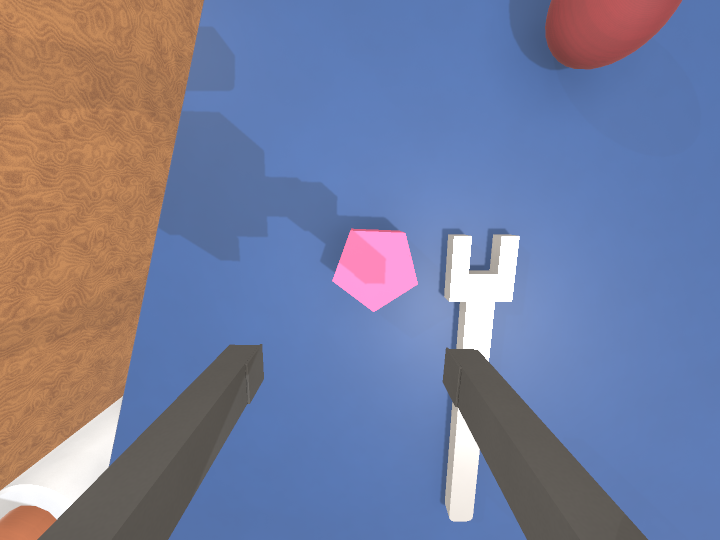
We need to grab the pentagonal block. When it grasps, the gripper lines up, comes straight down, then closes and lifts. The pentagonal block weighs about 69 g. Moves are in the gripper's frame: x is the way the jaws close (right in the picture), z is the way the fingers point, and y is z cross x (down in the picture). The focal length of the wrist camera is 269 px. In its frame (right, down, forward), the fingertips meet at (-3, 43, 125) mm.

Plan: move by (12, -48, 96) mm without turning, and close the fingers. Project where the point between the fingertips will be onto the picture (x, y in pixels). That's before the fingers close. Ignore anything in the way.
(372, 241)

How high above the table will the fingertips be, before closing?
13 mm

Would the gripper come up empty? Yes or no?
No

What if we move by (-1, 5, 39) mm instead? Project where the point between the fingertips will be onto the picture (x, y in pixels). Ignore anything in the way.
(352, 335)

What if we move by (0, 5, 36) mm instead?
(354, 338)

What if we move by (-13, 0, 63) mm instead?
(336, 314)
